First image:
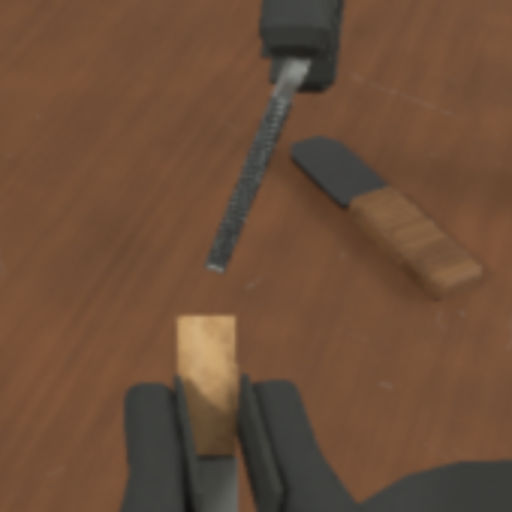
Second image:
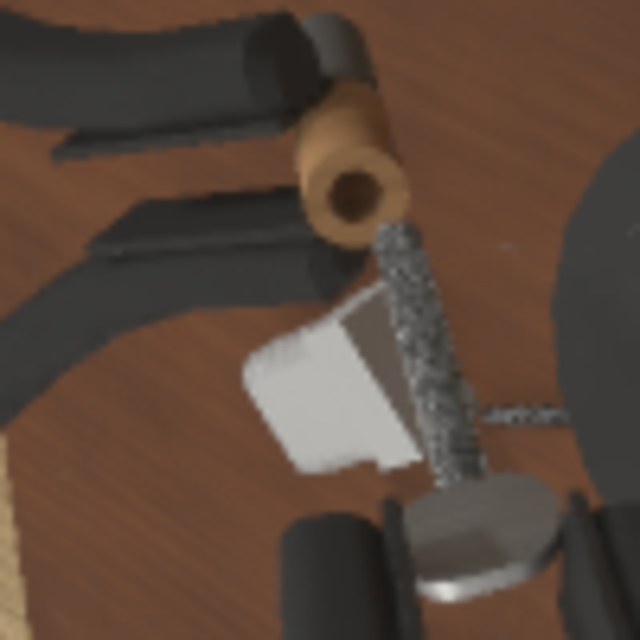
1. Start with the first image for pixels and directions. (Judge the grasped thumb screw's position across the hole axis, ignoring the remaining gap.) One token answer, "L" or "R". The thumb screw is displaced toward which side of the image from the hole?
R
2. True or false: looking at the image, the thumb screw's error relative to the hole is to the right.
True
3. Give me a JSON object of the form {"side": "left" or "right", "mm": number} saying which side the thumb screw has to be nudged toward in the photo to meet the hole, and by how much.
{"side": "left", "mm": 1.4}
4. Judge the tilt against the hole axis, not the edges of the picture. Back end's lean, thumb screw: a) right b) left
a
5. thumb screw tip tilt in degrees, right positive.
-23
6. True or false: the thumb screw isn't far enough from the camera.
False
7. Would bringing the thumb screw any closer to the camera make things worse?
No
